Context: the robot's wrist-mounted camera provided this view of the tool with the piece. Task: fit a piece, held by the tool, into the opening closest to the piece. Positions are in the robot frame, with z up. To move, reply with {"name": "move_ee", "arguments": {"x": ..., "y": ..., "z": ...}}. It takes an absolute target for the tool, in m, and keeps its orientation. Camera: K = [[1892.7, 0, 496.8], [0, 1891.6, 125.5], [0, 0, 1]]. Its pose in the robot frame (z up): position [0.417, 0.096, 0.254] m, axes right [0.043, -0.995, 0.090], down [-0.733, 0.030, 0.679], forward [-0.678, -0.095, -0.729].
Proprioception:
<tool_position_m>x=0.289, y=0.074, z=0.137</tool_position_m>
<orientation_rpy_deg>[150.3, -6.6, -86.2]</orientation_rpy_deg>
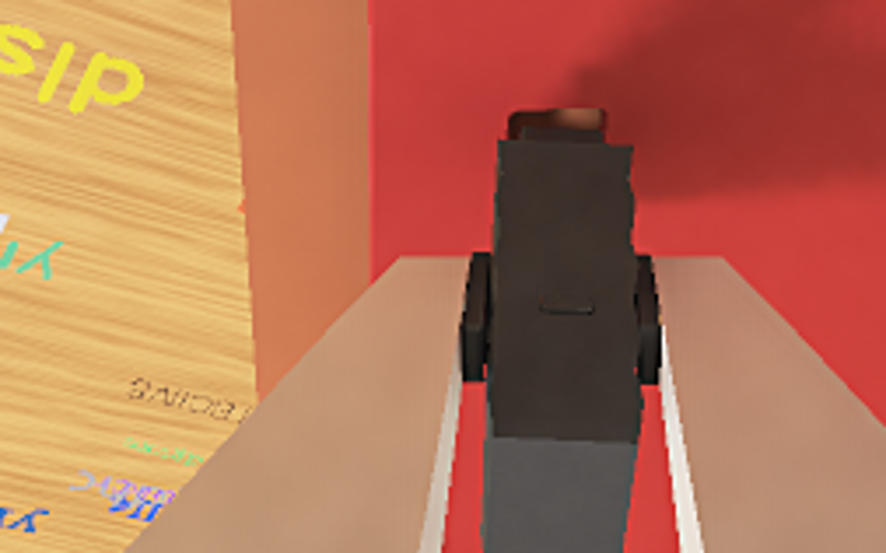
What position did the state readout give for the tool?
x=0.289, y=0.074, z=0.137
